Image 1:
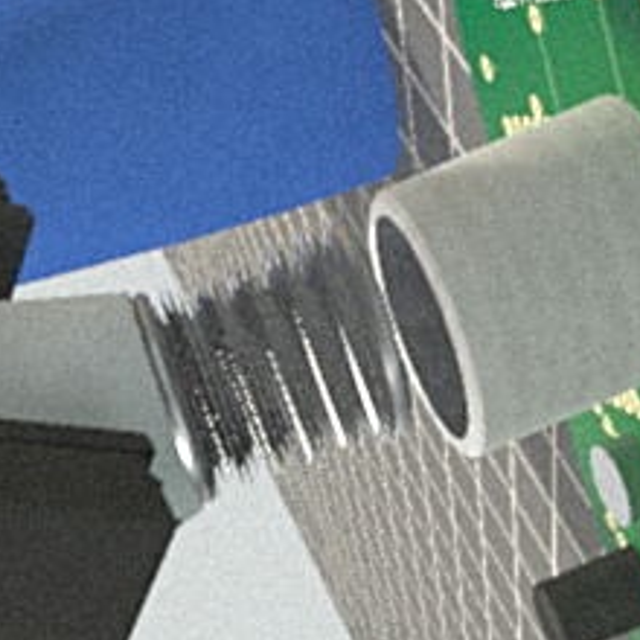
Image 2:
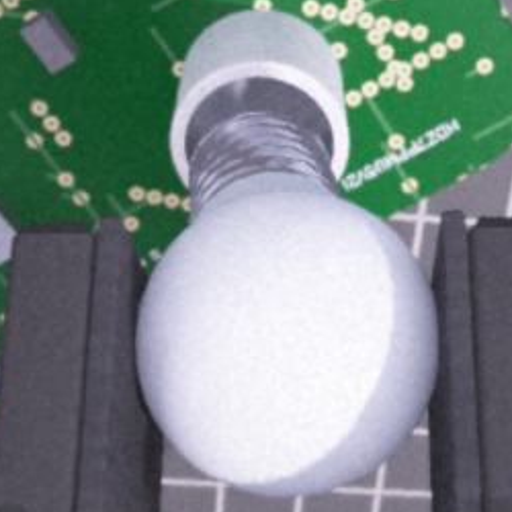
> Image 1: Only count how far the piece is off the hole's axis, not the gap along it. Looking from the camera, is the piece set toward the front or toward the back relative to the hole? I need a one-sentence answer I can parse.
It is set toward the front.

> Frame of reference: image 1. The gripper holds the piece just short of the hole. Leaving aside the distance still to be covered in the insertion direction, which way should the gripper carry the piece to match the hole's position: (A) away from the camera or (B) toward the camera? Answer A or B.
A

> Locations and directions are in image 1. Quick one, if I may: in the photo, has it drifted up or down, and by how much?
Up, 1.2 mm

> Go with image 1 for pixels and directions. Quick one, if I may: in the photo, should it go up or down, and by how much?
Down, 1.2 mm

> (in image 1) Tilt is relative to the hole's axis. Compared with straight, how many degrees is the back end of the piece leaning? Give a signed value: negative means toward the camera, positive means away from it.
+4°

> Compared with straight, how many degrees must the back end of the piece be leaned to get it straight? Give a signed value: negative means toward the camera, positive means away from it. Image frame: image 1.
-4°

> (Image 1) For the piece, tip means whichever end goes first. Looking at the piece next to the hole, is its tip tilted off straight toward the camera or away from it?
Its tip is tilted off toward the camera.

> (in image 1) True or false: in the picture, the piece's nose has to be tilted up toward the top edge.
True

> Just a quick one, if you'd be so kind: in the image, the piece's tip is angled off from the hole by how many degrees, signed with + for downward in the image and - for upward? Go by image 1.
+3°
